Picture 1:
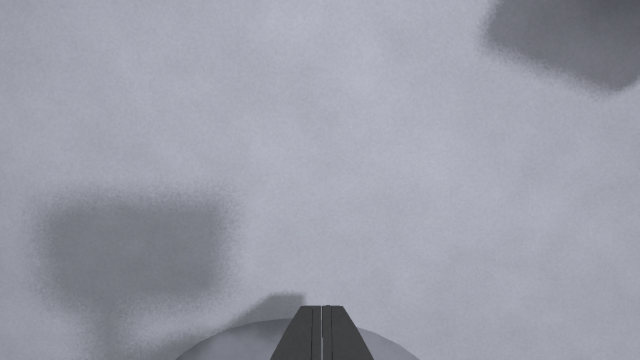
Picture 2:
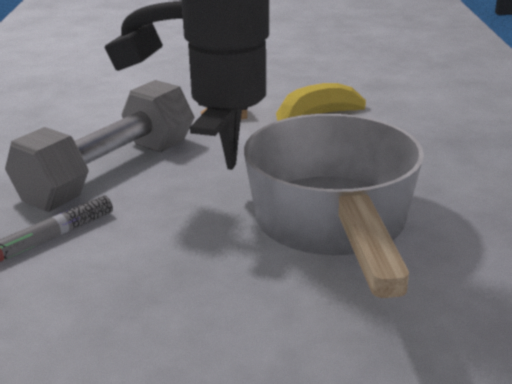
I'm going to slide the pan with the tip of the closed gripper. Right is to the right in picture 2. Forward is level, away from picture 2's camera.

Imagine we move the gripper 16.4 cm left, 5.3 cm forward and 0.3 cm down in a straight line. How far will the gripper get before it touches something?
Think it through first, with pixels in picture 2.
Path of the gripper's tip: [231, 167] to [58, 147]
Height above the table: 2.7 cm to 2.5 cm
After 12.1 cm, a finger hits the dumbbell at [109, 143].
Answer: About 12.1 cm
